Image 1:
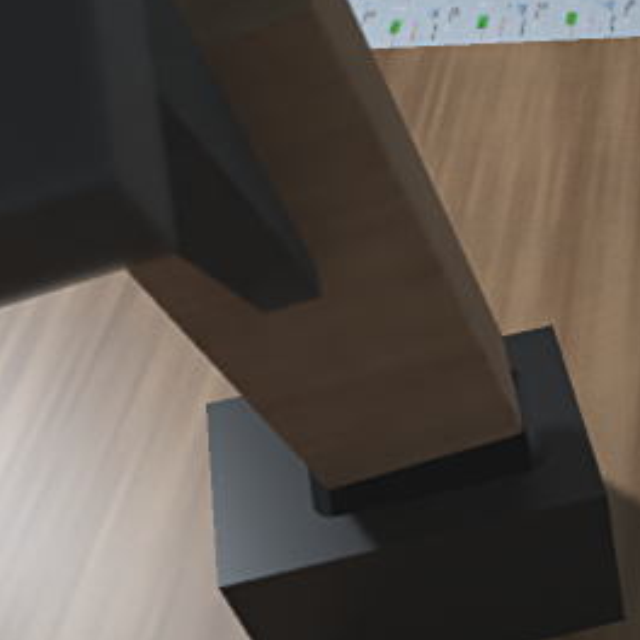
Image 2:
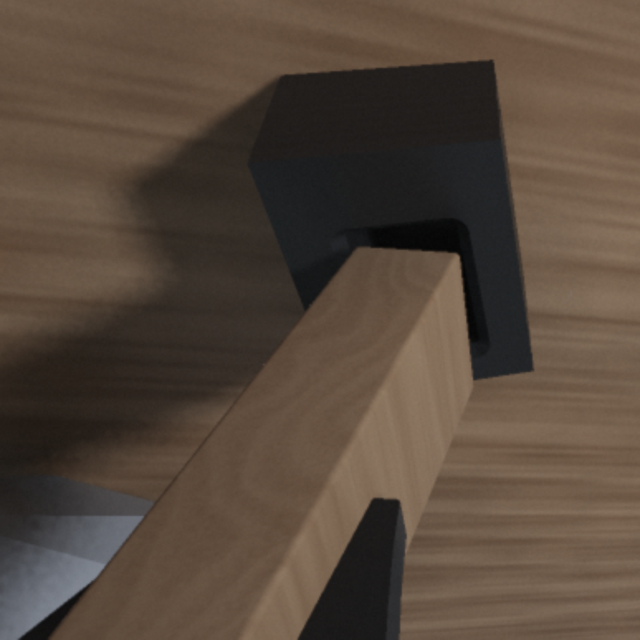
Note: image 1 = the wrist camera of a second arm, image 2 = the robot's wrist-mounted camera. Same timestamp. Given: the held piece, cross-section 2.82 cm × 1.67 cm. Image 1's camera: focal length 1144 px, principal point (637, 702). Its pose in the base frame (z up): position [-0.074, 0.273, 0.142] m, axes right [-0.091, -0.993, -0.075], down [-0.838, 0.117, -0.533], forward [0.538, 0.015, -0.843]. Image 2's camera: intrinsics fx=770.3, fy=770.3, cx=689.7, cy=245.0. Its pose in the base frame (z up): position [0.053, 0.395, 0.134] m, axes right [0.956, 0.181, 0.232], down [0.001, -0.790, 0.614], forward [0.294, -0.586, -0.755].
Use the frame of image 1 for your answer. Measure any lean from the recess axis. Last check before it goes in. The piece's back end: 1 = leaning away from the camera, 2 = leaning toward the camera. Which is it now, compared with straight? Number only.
2
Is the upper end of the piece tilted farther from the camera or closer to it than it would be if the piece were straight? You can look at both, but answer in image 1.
closer
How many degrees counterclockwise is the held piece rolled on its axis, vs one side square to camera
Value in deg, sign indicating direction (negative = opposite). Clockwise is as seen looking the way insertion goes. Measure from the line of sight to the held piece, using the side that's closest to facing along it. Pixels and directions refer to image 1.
-19
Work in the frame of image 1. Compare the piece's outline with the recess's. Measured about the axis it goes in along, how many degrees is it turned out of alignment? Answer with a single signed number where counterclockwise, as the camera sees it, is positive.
-3 degrees
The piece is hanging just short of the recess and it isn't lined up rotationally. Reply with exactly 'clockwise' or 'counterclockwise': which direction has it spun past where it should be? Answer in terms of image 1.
clockwise
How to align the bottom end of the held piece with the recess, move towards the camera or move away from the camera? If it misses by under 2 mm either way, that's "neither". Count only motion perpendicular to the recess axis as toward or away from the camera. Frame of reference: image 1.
neither
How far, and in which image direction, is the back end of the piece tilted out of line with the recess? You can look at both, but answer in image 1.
9° to the left
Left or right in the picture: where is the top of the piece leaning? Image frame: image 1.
Left
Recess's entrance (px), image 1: (423, 440)
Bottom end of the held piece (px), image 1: (413, 409)
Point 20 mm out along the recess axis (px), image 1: (385, 325)
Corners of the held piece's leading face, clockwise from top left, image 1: (307, 386), (500, 328), (524, 432), (326, 490)
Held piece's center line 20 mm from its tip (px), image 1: (358, 324)
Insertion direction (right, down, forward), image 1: [0.08, 0.53, 0.84]
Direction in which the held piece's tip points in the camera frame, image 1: [0.15, 0.26, 0.95]
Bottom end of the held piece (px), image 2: (417, 321)
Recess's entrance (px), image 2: (417, 299)
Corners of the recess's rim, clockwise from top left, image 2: (342, 239), (455, 227), (480, 349), (382, 363)
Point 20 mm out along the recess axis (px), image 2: (412, 385)
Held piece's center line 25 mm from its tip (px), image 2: (358, 427)
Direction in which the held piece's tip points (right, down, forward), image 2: [0.03, -0.51, 0.86]
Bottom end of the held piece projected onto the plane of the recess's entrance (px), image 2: (418, 299)
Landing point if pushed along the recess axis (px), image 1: (423, 439)
